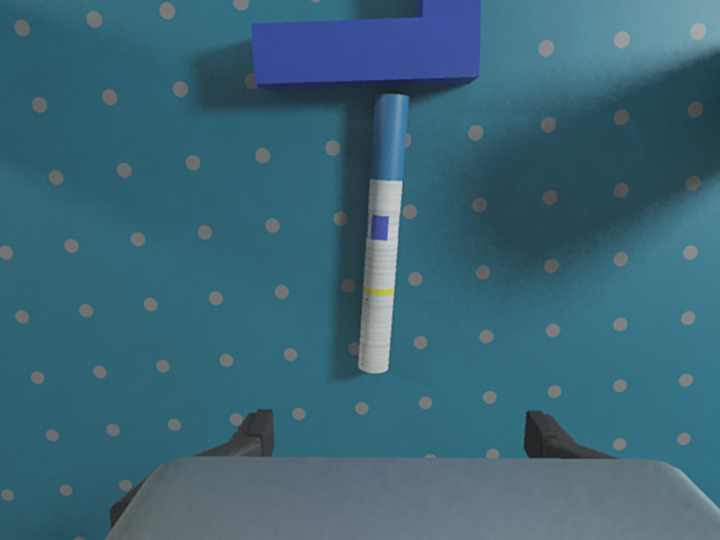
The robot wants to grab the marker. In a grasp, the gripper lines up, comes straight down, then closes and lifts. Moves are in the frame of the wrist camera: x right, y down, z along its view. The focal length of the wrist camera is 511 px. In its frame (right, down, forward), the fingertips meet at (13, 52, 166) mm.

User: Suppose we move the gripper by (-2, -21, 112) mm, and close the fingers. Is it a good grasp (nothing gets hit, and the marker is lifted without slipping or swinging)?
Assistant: Yes
